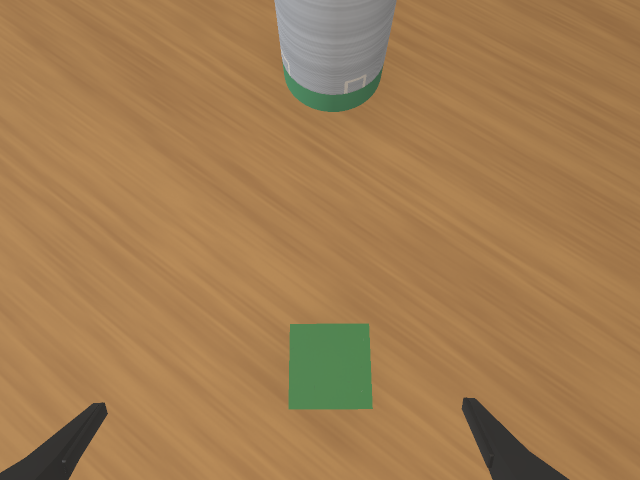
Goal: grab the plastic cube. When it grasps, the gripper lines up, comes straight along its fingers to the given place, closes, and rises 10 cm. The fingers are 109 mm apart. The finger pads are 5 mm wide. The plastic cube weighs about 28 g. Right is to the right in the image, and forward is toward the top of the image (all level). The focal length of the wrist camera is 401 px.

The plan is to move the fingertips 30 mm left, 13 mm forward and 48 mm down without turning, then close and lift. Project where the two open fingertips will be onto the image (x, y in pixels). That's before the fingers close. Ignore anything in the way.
(98, 365) and (351, 362)

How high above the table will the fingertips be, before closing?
12 mm

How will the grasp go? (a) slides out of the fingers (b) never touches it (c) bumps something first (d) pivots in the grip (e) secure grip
c

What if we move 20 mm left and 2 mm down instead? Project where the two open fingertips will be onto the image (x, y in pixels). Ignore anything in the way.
(46, 408) and (397, 403)

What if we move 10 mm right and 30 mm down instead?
(173, 400) and (460, 396)

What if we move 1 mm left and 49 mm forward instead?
(127, 253) and (443, 249)

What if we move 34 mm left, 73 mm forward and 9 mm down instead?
(62, 199) and (345, 195)

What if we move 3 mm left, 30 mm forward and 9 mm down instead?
(126, 311) and (437, 307)
